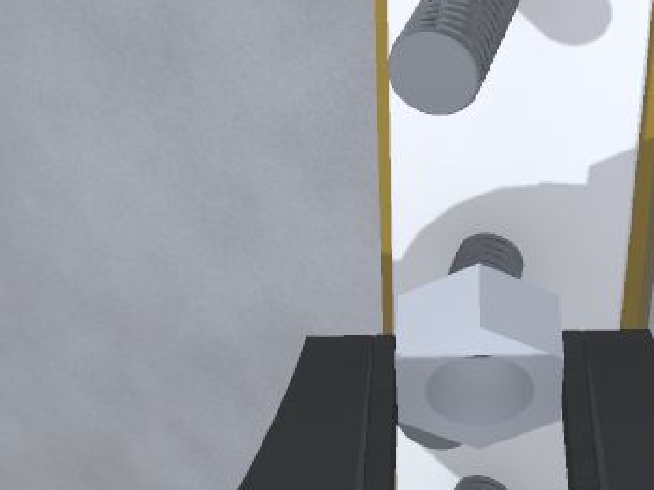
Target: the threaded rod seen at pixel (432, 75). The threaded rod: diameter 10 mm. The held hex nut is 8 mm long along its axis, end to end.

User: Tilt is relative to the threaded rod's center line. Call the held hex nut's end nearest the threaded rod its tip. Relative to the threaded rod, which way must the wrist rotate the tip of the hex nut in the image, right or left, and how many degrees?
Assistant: Right, 16 degrees
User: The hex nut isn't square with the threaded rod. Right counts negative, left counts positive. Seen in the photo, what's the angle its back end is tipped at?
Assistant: -16°
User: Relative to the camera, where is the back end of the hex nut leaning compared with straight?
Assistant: Away from the camera
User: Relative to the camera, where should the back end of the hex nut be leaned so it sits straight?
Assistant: Toward the camera
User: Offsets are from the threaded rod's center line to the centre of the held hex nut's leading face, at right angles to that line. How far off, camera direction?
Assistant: 19 mm too far from the camera.
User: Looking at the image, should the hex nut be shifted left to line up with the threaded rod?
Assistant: Yes
